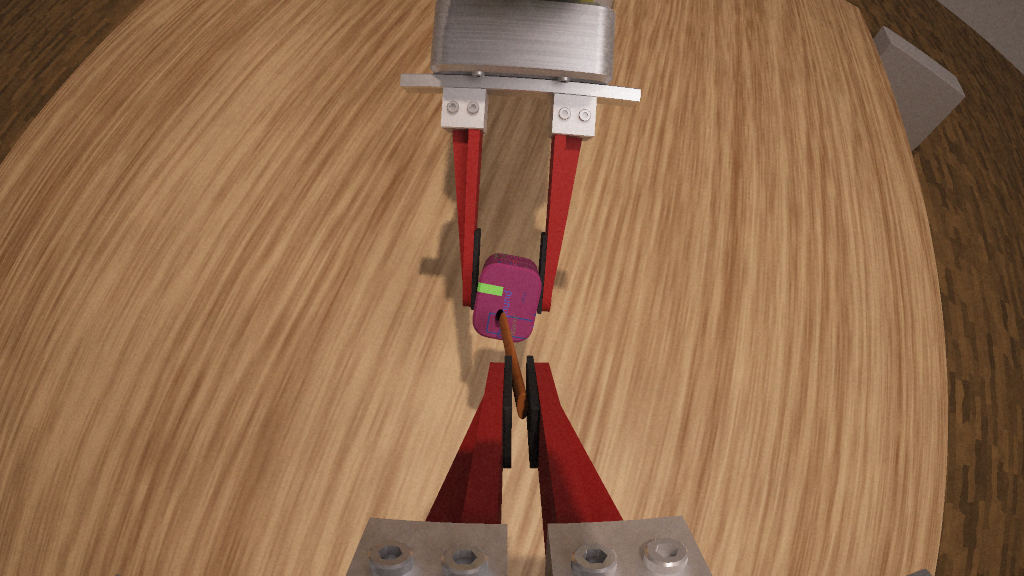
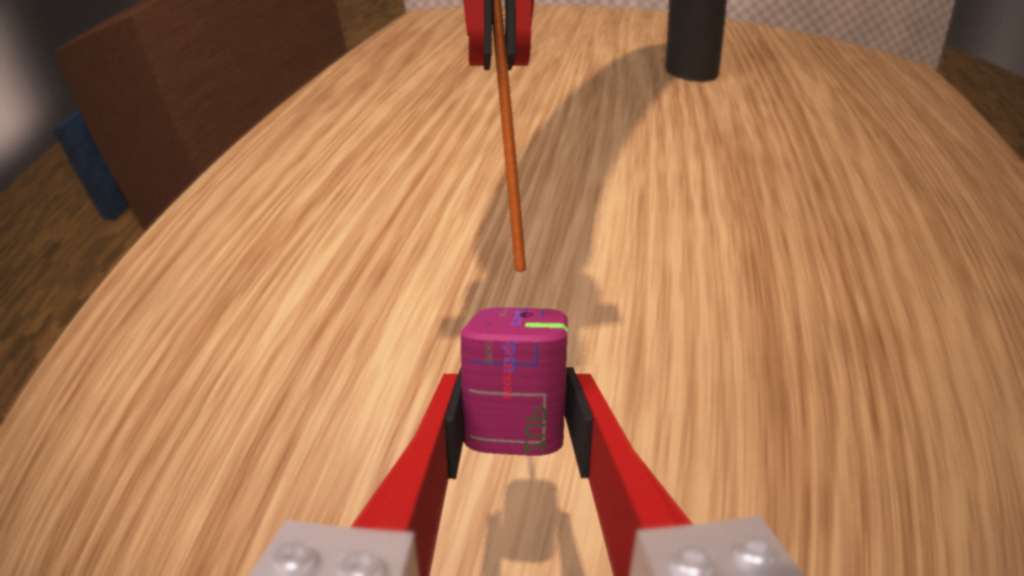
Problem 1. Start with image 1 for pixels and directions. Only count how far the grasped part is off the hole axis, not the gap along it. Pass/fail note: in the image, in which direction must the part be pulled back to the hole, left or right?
Left
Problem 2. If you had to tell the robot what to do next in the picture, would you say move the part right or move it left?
I'd say move it left.
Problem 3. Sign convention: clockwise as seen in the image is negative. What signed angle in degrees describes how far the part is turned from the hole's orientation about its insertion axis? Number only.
10
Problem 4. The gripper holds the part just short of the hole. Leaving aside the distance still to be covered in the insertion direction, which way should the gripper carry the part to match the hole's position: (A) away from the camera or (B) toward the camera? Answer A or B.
A
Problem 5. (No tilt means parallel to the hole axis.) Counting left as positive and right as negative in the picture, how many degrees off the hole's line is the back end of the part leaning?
-5°
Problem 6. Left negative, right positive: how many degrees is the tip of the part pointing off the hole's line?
-5°
